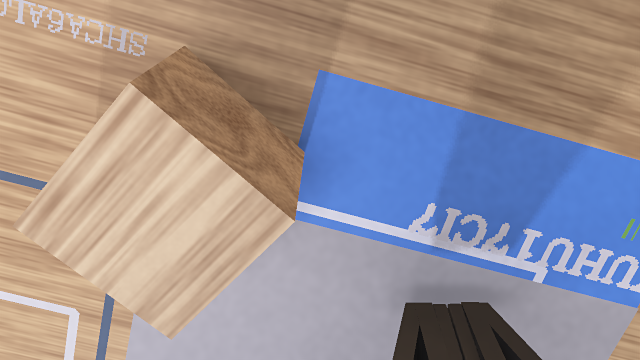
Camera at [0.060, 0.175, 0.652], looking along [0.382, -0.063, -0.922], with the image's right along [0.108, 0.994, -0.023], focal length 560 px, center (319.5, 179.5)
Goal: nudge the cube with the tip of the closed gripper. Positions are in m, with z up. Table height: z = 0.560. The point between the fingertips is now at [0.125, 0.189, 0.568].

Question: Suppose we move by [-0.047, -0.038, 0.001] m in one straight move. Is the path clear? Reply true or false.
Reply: false

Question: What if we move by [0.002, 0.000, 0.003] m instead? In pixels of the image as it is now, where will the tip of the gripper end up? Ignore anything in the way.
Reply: [448, 346]
